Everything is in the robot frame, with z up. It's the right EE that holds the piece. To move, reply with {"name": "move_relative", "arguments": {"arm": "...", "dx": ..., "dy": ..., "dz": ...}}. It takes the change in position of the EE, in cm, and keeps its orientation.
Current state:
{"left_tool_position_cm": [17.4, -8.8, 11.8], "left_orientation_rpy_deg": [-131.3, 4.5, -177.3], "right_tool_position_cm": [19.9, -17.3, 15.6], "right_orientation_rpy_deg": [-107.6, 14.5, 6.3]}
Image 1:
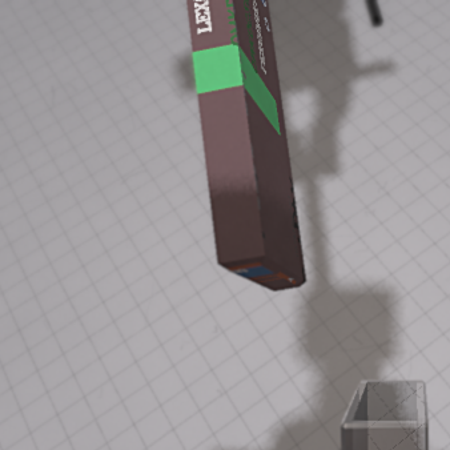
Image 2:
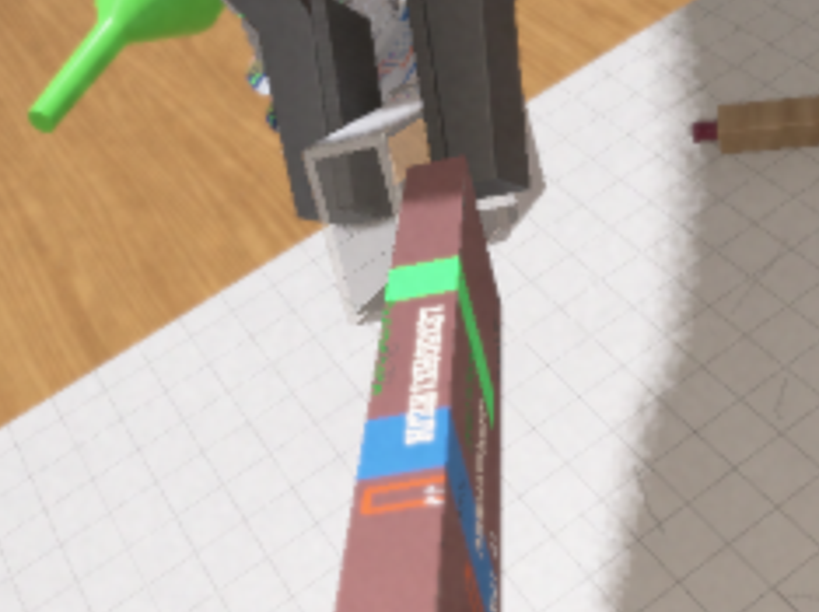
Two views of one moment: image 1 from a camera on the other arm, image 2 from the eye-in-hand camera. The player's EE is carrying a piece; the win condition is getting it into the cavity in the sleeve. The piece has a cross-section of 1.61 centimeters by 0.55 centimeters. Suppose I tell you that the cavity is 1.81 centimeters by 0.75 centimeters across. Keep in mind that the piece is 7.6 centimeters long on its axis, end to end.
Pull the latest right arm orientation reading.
[-107.6, 14.5, 6.3]
